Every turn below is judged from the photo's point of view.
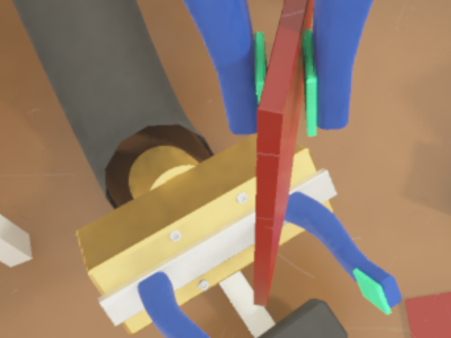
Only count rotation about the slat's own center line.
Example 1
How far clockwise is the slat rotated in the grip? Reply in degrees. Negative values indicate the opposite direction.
13
